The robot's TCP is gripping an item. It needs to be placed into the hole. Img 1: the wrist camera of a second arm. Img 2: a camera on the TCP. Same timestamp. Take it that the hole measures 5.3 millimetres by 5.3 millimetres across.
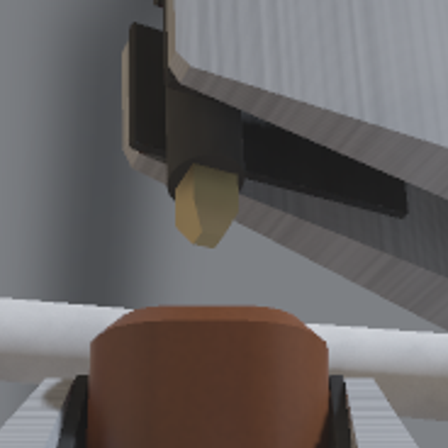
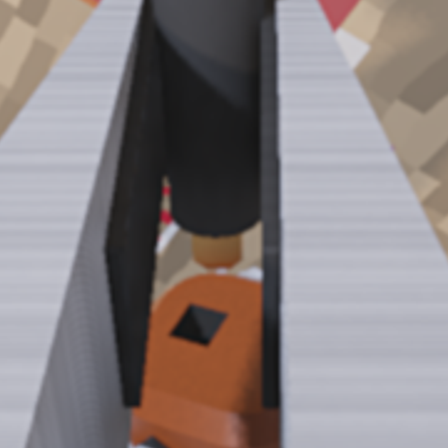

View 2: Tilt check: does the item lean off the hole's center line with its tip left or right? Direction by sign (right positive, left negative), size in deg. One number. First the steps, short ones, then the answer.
Tip at (218, 261)
30 mm back along its center line: (210, 23)
If it were straight, that would be at (161, 23)
The difference has a component of 46.2 px right
At about 11.11 px/mm, that's 46.2 / 11.11 = 4.2 mm
Its back end leans asin(4.2 / 30) = 8° that way, so its tip points left
Answer: -8
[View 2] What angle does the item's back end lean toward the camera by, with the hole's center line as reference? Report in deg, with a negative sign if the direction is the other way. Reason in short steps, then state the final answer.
If it were straight, the item would be seen about 47° from end-on
It's seen about 45° from end-on
Its back end leans 47 - 45 = 2° toward the camera, so its tip points away from the camera
Answer: 2
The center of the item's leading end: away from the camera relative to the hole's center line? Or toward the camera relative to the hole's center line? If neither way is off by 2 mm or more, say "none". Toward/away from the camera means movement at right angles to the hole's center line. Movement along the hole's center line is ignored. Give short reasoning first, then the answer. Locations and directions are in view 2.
View 2: tip at (218, 261), hole at (198, 324)
View 1: tip at (207, 240), hole at (201, 329)
Let g be the gap along the axis, d the offset away from view 2's camera, and s the offset to the right in view 2
s ≈ 3.9 mm
In view 2 it looks 5.7 mm out along the axis: 0.69 g + 0.72 d - 0.02 s = 5.7
In view 1 it looks 0.5 mm across the axis (right is positive): -0.81 d - 0.58 s = 0.5
Solving: g = 11.9 mm, d = -3.4 mm
Answer: toward
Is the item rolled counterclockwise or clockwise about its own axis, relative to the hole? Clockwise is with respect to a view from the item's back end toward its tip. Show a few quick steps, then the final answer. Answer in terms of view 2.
Across its tip, its midline runs from (207, 261) to (230, 261)
Matched to the hole, that would run from (208, 257) to (229, 265)
So it's rolled about 26° counterclockwise
Answer: counterclockwise
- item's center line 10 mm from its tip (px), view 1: (205, 161)
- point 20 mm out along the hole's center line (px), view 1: (204, 144)
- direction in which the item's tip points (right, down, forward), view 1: [0.05, 0.93, -0.37]
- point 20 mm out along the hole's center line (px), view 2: (163, 193)
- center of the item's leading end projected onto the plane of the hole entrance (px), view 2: (237, 337)
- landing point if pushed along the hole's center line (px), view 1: (206, 348)
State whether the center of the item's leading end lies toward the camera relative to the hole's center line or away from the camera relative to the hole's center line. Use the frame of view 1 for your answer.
away
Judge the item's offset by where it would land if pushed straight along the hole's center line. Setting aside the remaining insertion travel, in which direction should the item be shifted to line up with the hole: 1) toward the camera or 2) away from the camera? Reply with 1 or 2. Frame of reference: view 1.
1
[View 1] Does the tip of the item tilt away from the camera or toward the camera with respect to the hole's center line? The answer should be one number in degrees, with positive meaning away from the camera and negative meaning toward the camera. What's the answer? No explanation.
-8
